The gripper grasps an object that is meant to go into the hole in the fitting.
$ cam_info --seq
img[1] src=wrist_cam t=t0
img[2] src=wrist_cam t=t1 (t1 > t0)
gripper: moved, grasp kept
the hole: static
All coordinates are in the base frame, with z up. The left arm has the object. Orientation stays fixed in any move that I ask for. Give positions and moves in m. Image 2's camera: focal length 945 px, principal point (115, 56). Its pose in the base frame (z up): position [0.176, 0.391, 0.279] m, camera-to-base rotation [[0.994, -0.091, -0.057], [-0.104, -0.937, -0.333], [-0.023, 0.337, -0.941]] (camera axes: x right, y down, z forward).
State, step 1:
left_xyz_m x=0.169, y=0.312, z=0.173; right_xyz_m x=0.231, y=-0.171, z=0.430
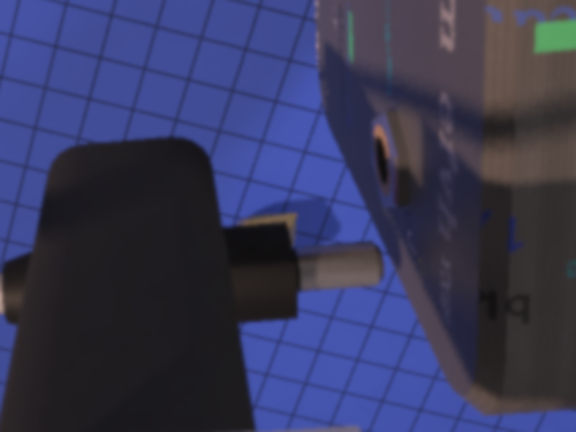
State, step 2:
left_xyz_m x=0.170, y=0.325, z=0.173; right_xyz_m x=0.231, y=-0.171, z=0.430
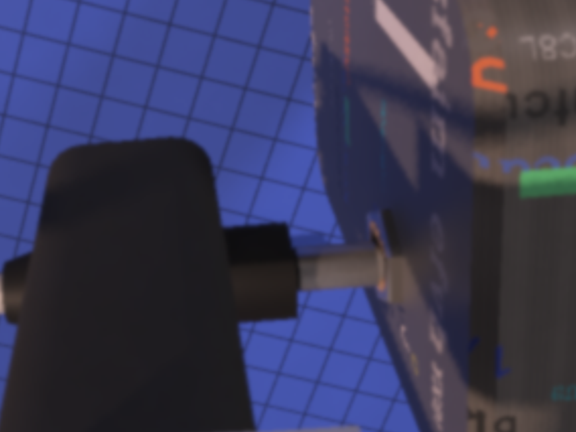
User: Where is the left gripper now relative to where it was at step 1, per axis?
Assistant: x=0.001, y=0.013, z=0.000

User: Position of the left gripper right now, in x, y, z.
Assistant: x=0.170, y=0.325, z=0.173
